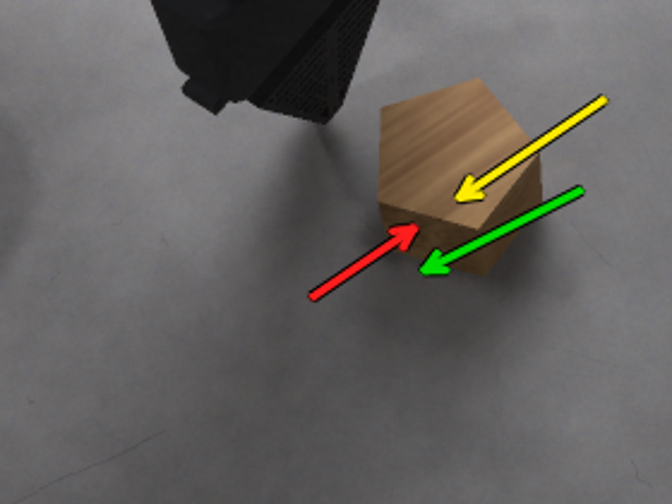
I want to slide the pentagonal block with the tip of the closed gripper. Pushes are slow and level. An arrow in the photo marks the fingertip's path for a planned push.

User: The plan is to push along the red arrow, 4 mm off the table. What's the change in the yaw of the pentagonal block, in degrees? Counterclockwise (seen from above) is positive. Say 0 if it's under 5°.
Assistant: 0
